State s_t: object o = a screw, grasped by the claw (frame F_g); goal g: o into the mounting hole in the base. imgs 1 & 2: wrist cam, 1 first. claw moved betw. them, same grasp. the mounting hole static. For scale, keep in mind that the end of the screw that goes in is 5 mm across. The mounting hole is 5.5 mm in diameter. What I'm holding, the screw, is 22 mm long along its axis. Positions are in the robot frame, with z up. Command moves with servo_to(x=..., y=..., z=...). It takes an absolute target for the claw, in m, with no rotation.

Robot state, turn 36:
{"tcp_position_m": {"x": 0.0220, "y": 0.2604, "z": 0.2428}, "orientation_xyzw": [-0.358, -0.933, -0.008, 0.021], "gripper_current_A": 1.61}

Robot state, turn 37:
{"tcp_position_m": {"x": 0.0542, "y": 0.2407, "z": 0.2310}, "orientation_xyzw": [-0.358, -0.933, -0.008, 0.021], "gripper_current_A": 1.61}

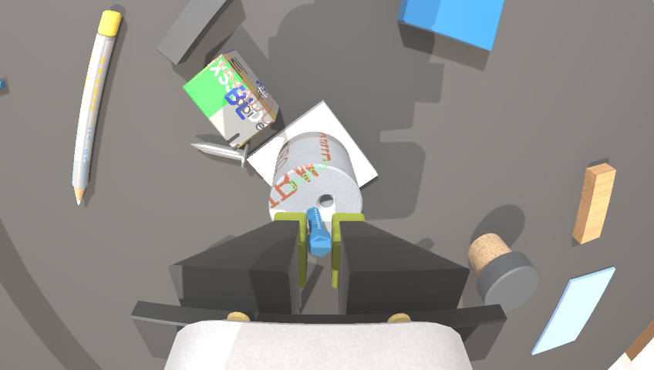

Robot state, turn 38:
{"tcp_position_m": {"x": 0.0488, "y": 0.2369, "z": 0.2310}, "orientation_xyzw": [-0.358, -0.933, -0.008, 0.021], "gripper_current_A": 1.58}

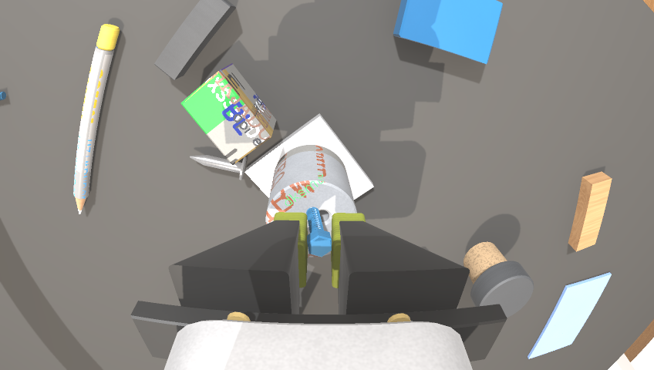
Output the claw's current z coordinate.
0.2310 m
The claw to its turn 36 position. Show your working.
Now at {"x": 0.0488, "y": 0.2369, "z": 0.2310}
Move by {"x": -0.0268, "y": 0.0235, "z": 0.0118}
x: 0.0488 - 0.0268 = 0.0220
y: 0.2369 + 0.0235 = 0.2604
z: 0.2310 + 0.0118 = 0.2428
=> servo_to(x=0.0220, y=0.2604, z=0.2428)
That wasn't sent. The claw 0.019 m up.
servo_to(x=0.0488, y=0.2369, z=0.2500)
